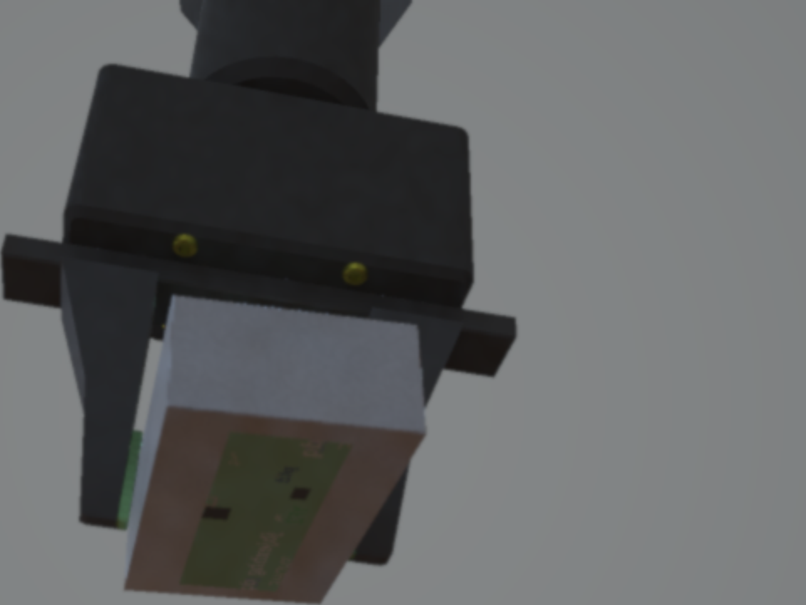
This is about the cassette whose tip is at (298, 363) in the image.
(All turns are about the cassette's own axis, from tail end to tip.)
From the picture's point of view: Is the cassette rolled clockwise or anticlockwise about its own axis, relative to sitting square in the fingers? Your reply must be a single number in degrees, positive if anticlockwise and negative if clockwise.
4.8

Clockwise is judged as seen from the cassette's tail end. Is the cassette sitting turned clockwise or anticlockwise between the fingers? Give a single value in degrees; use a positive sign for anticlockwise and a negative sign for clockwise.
-4.8

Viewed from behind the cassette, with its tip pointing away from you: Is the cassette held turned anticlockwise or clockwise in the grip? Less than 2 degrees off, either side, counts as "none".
clockwise

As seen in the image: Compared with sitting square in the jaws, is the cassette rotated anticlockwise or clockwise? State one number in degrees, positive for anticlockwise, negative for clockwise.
4.8
